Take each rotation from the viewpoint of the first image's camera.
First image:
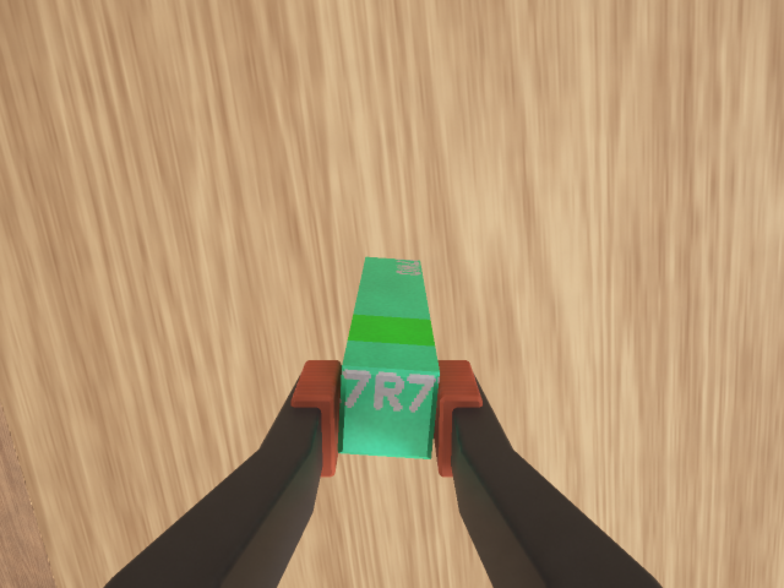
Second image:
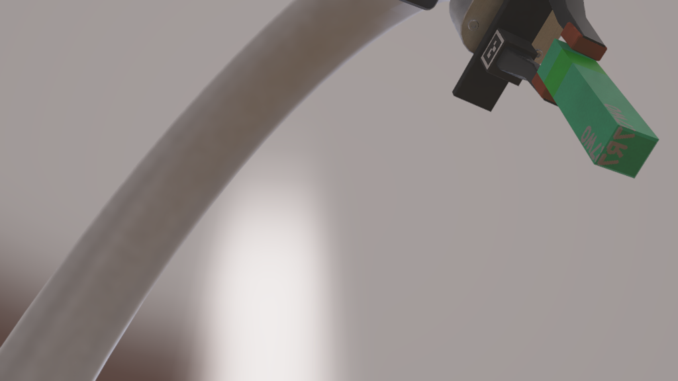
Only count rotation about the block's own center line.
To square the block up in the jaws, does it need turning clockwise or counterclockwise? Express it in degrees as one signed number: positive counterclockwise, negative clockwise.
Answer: 4

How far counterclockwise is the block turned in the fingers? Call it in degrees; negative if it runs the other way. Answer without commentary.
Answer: -4
